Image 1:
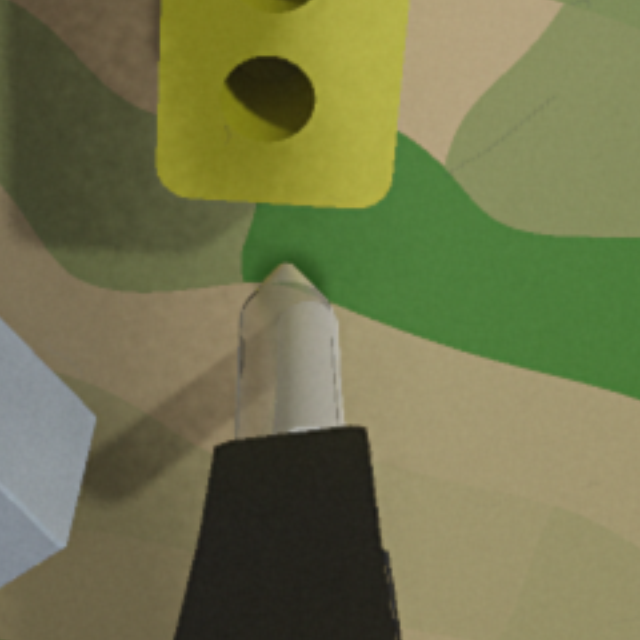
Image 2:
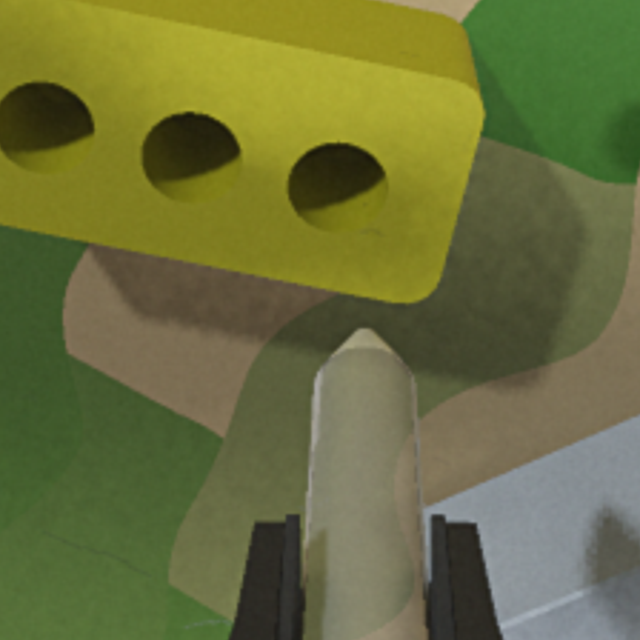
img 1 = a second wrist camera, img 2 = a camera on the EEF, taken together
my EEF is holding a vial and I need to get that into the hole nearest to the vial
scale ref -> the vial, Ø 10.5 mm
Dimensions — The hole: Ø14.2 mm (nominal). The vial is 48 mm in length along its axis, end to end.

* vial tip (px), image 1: [285, 272]
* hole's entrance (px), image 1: [267, 99]
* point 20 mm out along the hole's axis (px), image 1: [263, 165]
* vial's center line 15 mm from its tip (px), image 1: [287, 354]
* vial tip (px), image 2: [364, 338]
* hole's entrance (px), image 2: [337, 187]
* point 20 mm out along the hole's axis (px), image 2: [335, 264]
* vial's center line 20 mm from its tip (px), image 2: [365, 458]
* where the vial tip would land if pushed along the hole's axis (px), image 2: [363, 171]
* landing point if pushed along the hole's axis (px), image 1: [289, 118]

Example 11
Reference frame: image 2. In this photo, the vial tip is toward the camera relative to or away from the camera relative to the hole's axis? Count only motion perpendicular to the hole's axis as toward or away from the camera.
toward

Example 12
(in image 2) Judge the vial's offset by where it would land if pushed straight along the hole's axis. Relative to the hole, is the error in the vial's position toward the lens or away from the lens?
Toward the lens

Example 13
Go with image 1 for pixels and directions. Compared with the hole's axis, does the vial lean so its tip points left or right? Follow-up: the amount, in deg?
left, 1.3°
